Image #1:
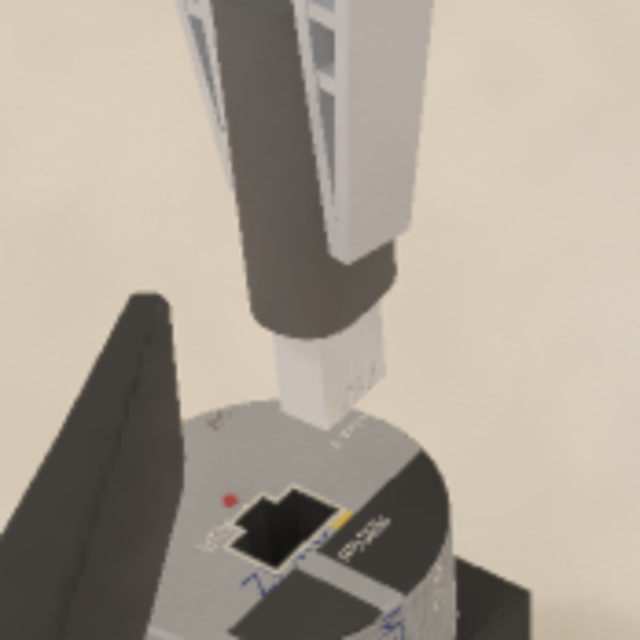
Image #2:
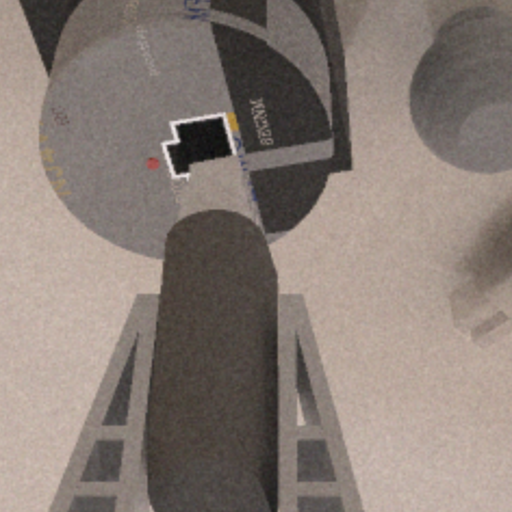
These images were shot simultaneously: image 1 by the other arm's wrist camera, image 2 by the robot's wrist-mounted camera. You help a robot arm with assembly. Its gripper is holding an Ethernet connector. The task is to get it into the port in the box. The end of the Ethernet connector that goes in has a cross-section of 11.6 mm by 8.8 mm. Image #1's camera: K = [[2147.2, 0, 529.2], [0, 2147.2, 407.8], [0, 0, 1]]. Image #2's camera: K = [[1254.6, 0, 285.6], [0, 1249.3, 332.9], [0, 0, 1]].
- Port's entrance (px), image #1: [284, 528]
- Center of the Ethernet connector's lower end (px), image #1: [334, 394]
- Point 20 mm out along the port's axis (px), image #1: [268, 403]
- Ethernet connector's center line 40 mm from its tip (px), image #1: [305, 103]
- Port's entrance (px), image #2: [208, 153]
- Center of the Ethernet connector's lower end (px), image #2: [225, 191]
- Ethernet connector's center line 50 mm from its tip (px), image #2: [214, 471]
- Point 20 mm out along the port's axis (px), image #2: [202, 236]
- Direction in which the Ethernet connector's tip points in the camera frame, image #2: [-0.01, -0.69, 0.73]
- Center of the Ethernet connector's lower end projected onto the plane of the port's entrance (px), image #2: [229, 114]
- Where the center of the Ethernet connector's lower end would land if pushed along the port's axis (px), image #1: [347, 512]

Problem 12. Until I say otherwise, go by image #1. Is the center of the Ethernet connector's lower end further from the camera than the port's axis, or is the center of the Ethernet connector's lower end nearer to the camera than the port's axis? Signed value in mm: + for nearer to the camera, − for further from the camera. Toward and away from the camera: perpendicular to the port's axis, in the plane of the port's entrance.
-1

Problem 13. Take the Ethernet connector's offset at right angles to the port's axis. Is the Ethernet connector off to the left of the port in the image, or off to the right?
It's off to the right.

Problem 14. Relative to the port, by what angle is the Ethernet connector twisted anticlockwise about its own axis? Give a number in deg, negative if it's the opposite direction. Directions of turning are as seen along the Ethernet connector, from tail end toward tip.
2.0

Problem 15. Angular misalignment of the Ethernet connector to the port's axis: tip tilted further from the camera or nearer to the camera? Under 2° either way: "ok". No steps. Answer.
ok

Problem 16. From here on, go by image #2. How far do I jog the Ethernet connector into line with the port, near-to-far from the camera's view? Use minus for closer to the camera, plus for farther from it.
+7 mm

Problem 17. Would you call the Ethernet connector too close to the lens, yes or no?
Yes
